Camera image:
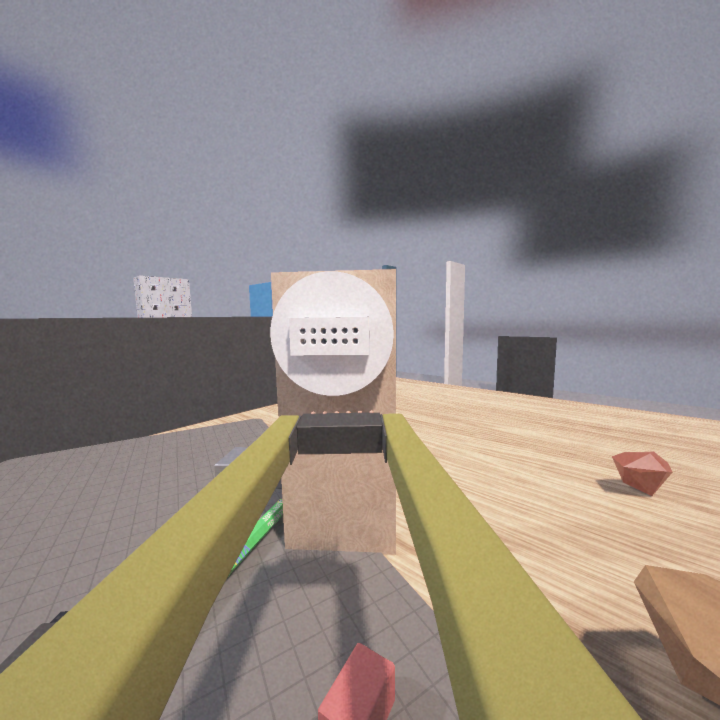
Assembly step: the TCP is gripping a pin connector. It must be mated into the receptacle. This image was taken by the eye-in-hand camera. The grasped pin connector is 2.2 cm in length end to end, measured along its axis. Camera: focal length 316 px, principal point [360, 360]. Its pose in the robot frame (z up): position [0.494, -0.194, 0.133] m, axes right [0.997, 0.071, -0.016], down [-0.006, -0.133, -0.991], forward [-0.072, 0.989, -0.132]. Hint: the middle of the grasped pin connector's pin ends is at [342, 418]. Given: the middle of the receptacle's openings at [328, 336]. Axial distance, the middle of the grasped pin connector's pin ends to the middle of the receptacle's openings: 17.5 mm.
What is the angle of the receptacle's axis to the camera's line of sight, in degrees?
10
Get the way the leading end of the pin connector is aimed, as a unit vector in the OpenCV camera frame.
[-0.01, -0.18, 0.98]
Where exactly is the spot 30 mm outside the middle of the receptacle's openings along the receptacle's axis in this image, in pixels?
[315, 340]
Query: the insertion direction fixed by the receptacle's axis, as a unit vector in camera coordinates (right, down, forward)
[0.07, -0.13, 0.99]
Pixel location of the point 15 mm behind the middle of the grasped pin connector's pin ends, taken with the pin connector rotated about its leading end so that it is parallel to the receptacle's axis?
[337, 430]
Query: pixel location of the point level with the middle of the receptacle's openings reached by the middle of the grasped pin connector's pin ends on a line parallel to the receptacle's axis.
[347, 407]
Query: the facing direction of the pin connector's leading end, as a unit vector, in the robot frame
[-0.08, 1.00, 0.05]
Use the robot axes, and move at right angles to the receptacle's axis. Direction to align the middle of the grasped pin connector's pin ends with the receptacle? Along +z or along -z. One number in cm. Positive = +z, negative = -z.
3.51
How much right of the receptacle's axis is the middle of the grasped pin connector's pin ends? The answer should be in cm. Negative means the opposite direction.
0.86
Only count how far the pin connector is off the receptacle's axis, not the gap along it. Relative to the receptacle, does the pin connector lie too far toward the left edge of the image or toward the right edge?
It lies too far toward the right edge.
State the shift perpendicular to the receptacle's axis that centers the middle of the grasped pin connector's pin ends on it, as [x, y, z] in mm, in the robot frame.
[-8.1, 0.0, 35.1]
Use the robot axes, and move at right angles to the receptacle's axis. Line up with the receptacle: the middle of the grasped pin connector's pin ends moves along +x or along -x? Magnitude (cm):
0.81 cm -x
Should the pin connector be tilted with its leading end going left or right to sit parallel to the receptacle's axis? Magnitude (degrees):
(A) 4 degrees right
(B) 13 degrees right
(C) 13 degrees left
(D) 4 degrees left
A
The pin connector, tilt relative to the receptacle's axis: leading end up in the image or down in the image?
Up
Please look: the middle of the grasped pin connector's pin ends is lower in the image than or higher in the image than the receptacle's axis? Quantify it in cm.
3.50 cm lower
